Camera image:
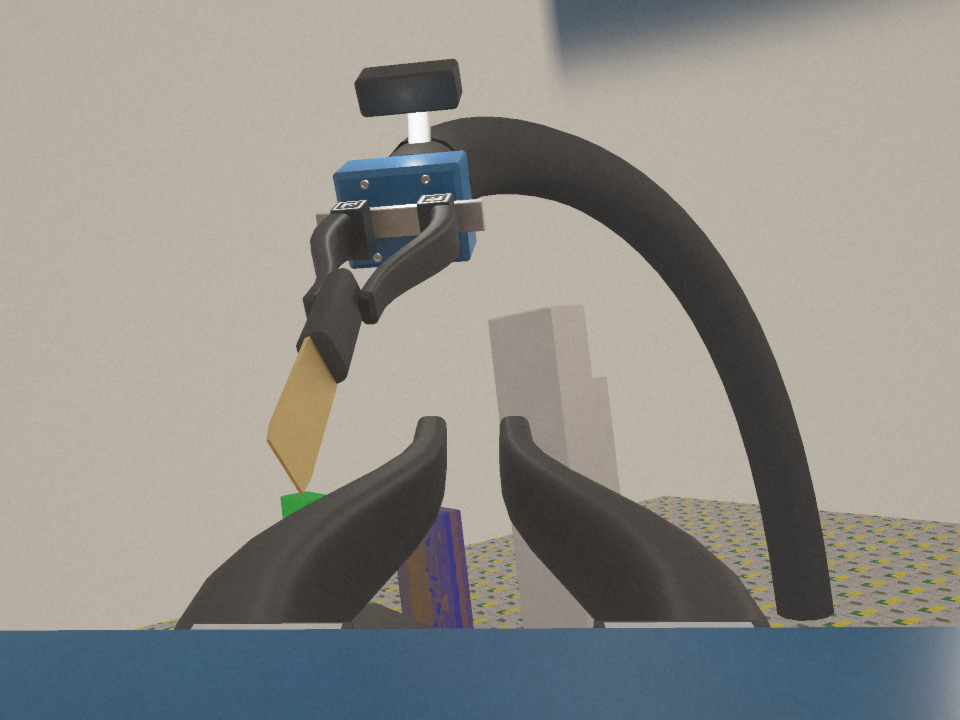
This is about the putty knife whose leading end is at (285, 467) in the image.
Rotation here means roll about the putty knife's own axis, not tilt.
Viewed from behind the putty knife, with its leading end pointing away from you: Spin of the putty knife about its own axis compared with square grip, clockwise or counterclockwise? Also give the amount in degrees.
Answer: Clockwise, 17°
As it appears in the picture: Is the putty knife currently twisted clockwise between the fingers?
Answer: No
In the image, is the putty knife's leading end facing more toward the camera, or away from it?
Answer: Toward
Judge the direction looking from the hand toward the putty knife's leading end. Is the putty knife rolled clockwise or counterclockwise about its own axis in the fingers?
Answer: Clockwise
